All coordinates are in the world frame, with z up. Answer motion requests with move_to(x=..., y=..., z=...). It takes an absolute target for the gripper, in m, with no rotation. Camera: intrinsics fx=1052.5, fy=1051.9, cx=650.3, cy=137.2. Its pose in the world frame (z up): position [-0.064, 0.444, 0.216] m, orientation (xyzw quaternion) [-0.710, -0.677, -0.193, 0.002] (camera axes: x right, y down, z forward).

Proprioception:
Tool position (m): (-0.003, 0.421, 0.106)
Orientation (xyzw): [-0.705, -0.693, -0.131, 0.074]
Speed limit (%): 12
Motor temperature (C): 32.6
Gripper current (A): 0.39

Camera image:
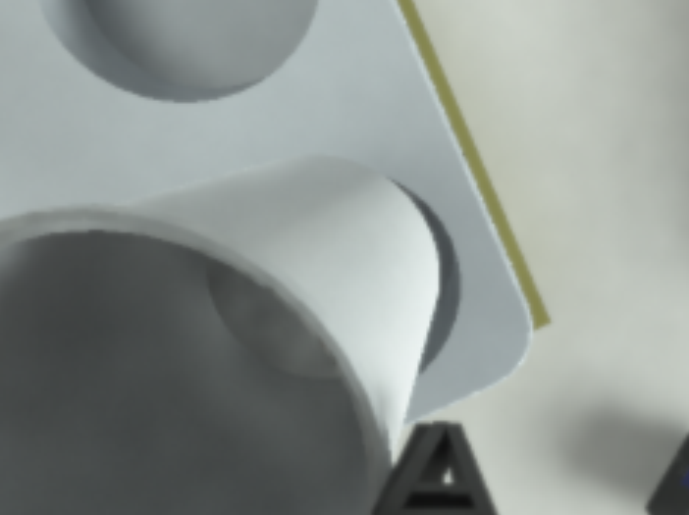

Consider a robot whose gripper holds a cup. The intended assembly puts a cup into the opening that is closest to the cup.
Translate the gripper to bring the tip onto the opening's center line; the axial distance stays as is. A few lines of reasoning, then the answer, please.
Now at (-0.003, 0.421, 0.106)
Move by (0.009, 0.000, 0.001)
x: -0.003 + 0.009 = 0.006
y: 0.421 + 0.000 = 0.421
z: 0.106 + 0.001 = 0.107
So: move_to(x=0.006, y=0.421, z=0.107)
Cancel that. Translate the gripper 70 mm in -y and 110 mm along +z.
move_to(x=-0.003, y=0.351, z=0.216)
